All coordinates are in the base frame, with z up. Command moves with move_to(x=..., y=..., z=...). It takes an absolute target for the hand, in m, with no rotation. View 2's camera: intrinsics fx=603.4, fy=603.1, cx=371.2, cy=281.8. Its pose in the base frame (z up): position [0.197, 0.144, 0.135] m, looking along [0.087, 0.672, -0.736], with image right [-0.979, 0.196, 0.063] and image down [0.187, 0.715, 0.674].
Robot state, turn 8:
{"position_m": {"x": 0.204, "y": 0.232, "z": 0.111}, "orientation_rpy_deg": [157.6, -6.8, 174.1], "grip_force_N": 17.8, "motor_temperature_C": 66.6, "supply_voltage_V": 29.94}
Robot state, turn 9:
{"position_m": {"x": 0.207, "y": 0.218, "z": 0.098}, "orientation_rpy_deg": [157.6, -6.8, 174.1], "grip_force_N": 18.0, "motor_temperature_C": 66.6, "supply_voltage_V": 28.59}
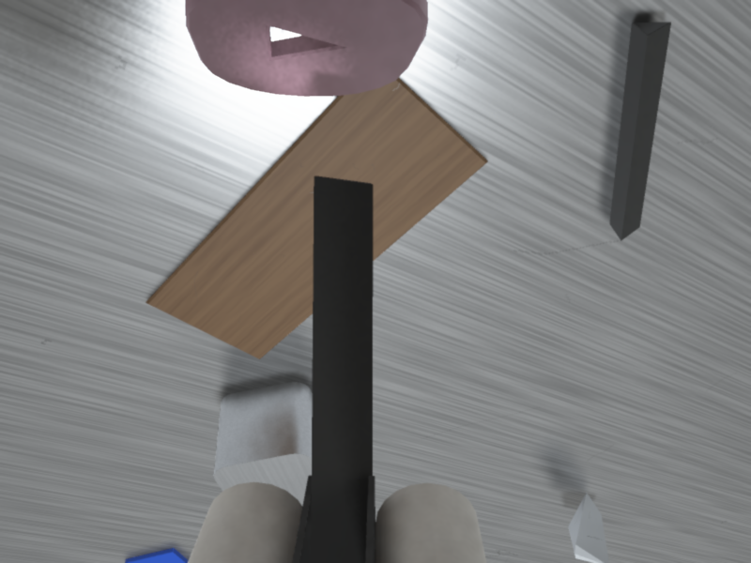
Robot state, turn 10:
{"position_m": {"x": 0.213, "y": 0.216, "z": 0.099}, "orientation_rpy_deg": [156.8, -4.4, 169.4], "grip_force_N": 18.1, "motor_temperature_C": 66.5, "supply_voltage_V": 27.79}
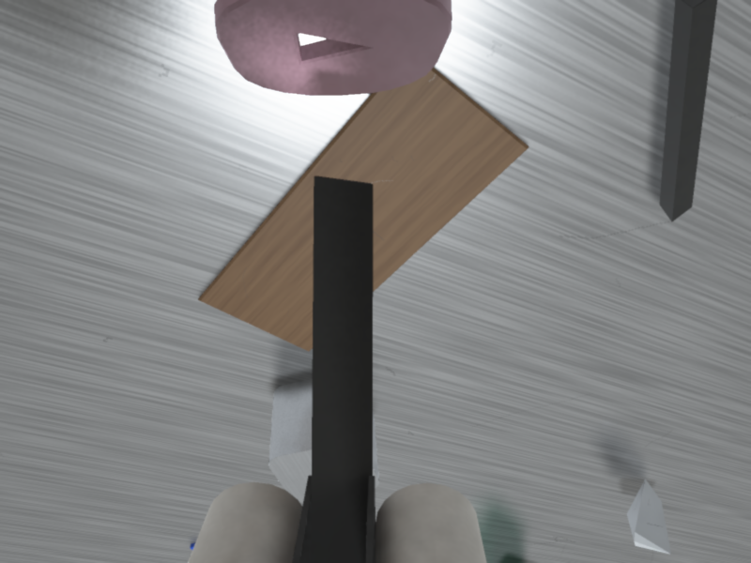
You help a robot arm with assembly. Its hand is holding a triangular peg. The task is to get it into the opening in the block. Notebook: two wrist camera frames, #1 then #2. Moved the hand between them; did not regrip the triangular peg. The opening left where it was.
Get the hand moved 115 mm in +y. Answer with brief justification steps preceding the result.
Now at {"x": 0.213, "y": 0.216, "z": 0.099}
Move by {"x": 0.000, "y": 0.115, "z": 0.000}
x: 0.213 + 0.000 = 0.213
y: 0.216 + 0.115 = 0.331
z: 0.099 + 0.000 = 0.099
Final answer: move_to(x=0.213, y=0.331, z=0.099)

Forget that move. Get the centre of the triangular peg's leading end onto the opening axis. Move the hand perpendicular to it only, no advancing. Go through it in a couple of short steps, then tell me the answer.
Now at {"x": 0.213, "y": 0.216, "z": 0.099}
Move by {"x": 0.001, "y": -0.001, "z": 0.001}
x: 0.213 + 0.001 = 0.214
y: 0.216 - 0.001 = 0.215
z: 0.099 + 0.001 = 0.100
Final answer: move_to(x=0.214, y=0.215, z=0.100)
